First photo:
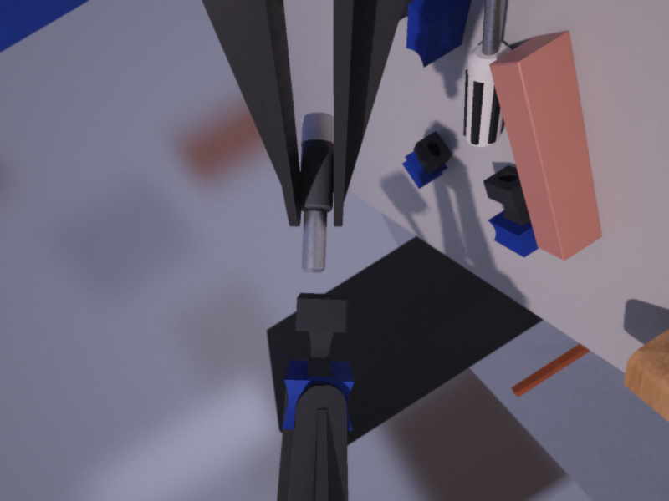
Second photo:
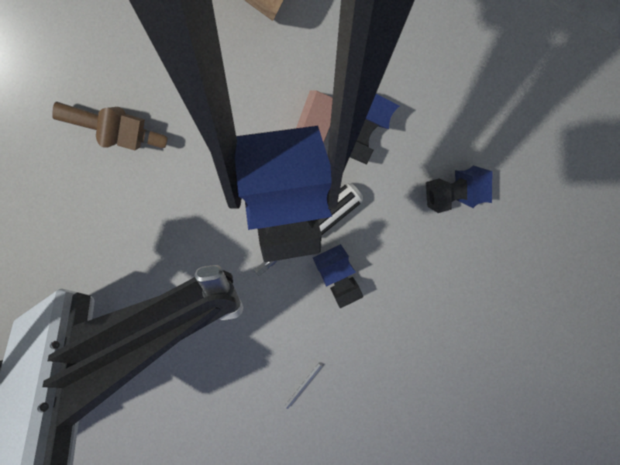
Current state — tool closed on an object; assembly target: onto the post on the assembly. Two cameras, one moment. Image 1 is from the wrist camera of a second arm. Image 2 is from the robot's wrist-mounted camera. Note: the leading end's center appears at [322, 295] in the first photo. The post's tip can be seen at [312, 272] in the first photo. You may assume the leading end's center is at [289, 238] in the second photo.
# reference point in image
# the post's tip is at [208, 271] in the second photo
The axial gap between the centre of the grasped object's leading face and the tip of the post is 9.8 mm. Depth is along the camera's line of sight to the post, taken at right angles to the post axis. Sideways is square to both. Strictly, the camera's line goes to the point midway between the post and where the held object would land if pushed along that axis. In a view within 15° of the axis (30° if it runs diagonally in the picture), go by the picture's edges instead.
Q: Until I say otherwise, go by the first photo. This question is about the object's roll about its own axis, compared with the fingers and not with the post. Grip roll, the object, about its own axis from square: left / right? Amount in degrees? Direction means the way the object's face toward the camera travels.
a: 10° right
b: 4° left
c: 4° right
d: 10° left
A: d
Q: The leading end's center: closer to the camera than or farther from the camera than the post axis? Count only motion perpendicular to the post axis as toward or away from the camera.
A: Farther
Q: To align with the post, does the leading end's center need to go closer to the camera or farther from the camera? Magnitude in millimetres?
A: Closer, 35.5 mm
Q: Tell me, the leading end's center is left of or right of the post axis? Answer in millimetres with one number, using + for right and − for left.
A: +3.6
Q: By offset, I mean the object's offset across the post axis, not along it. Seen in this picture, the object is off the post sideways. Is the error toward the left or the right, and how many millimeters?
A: Toward the right, 3.6 mm
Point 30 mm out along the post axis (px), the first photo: [308, 373]
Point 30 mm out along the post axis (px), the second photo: [186, 233]
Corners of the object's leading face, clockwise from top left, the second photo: [258, 224], [312, 216], [321, 253], [263, 263]
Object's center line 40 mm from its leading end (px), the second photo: [282, 171]
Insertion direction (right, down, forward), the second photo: [0.00, 0.54, 0.84]
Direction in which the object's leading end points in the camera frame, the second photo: [0.00, 0.54, 0.84]
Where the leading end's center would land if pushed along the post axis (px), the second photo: [290, 250]
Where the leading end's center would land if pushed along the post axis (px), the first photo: [323, 270]
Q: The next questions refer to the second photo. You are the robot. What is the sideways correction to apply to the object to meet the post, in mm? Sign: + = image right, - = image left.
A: -35.6 mm
